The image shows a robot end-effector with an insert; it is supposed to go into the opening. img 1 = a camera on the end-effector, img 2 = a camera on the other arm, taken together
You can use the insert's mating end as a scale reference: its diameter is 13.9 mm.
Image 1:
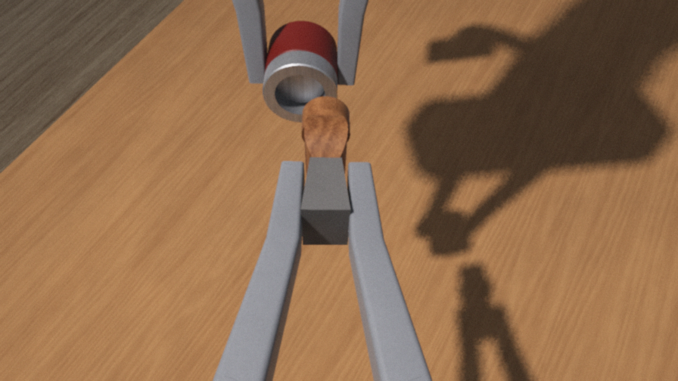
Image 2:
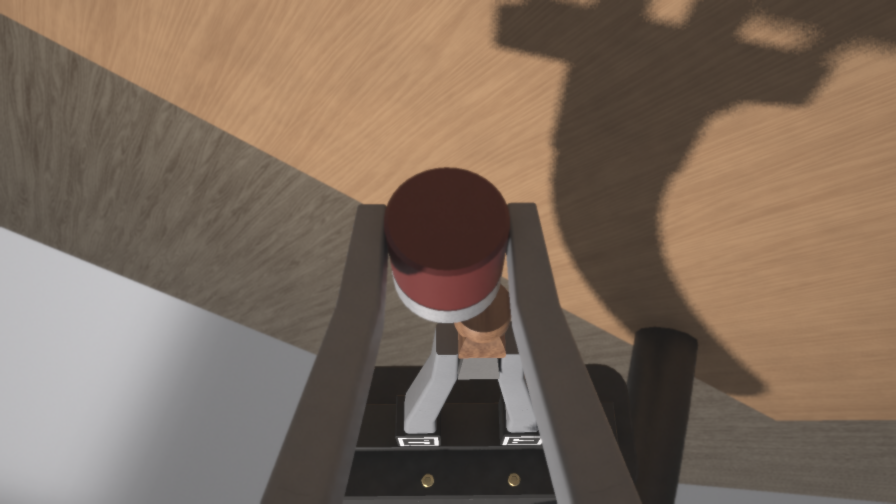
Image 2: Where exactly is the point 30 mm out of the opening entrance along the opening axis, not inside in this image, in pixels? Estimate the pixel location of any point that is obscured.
(448, 323)

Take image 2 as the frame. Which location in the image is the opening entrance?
(447, 273)

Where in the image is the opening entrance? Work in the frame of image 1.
(300, 95)

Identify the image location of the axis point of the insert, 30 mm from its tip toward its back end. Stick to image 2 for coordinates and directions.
(478, 340)

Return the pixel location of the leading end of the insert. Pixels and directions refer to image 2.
(483, 304)

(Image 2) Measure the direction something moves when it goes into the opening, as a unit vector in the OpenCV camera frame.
[0.00, -0.46, -0.89]

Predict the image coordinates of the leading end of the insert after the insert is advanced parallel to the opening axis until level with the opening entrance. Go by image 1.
(326, 88)

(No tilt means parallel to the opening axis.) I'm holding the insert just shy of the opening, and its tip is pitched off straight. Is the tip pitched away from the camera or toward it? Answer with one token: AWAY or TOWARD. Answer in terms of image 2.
TOWARD

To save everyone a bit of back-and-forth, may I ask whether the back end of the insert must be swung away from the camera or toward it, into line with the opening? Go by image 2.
Toward

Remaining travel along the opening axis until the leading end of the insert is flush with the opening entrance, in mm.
11.1 mm

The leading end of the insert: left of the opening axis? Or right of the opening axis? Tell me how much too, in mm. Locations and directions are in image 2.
Right, 8.3 mm

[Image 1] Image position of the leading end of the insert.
(325, 112)

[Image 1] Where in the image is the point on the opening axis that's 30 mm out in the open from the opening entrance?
(295, 166)

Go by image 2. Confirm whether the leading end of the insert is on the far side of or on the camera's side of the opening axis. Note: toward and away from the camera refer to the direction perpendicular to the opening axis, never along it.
Camera's side

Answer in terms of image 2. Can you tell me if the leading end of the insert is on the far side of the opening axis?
No

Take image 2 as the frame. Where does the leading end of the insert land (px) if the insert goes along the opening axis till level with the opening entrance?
(485, 285)
